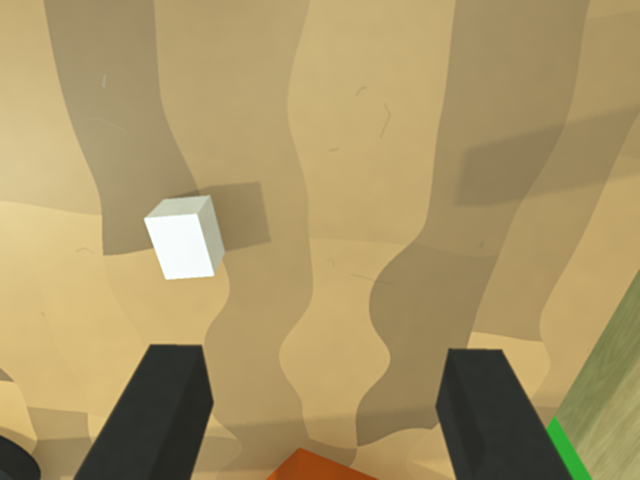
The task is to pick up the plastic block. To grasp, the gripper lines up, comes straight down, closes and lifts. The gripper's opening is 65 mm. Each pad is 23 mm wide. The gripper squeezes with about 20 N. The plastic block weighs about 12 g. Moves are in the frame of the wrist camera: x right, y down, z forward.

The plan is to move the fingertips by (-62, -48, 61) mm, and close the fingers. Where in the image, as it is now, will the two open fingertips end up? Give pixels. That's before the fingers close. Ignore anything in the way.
(111, 217) and (256, 218)

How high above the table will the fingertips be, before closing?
8 mm

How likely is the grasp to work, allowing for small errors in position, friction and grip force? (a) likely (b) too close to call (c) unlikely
a

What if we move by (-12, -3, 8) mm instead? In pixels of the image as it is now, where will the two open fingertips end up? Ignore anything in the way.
(176, 352) and (391, 355)

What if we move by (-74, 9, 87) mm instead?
(116, 331) and (241, 332)

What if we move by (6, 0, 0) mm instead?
(229, 372) and (460, 376)

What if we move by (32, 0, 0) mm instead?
(321, 373) and (553, 376)

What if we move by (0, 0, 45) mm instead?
(242, 332) and (403, 335)
